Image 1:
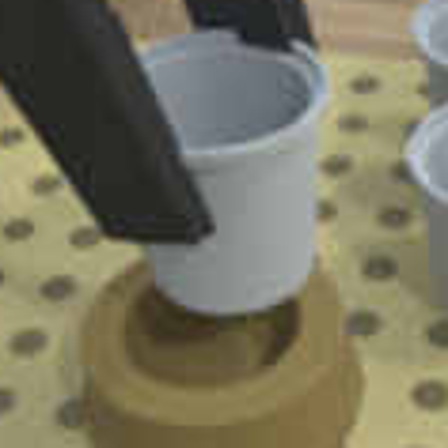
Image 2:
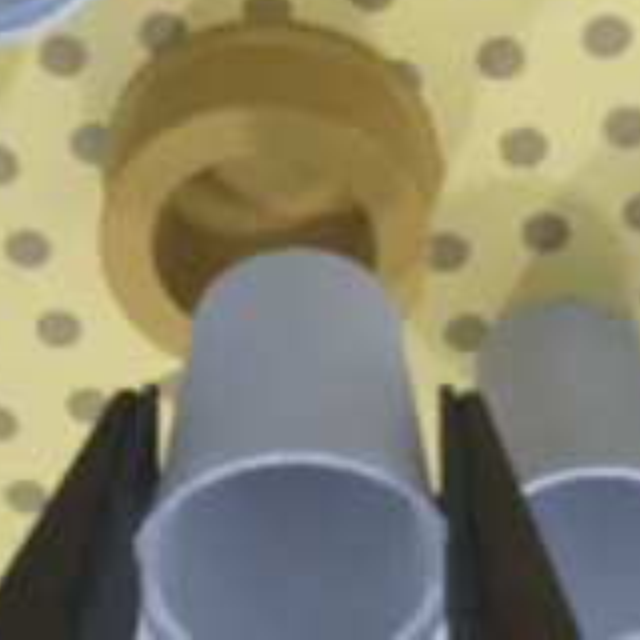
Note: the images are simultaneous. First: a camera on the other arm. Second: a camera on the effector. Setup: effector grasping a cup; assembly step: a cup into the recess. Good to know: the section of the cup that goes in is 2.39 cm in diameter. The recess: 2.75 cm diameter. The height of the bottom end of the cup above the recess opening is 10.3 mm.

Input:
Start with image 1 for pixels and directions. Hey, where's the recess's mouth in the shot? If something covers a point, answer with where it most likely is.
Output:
(210, 322)

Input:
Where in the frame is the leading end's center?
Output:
(234, 259)

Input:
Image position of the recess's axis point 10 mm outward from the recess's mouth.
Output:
(202, 274)

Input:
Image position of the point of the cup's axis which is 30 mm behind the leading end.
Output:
(213, 90)

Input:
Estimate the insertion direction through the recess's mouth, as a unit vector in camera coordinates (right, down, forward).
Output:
[0.10, 0.78, 0.62]

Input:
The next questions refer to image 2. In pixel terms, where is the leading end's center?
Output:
(296, 336)

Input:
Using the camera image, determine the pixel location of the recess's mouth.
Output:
(263, 251)

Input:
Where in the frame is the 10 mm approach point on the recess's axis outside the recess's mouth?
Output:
(257, 312)

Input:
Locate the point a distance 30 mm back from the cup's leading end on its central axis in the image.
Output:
(294, 582)

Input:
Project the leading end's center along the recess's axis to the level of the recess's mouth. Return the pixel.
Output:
(300, 271)

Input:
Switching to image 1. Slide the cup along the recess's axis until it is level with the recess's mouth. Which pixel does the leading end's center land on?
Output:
(241, 309)

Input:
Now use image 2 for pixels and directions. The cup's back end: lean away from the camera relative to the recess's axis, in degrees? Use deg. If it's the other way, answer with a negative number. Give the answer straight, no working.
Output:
0

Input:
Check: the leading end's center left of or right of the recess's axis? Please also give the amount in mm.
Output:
right, 4.6 mm

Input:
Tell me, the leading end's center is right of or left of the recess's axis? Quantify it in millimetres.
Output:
right, 4.6 mm

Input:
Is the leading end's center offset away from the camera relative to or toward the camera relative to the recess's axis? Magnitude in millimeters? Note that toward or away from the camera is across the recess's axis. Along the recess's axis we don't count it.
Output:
away, 2.5 mm

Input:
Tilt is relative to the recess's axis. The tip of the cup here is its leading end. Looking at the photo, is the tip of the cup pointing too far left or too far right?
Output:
It's pointing too far left.

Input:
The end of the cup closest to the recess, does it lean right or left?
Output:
It leans left.
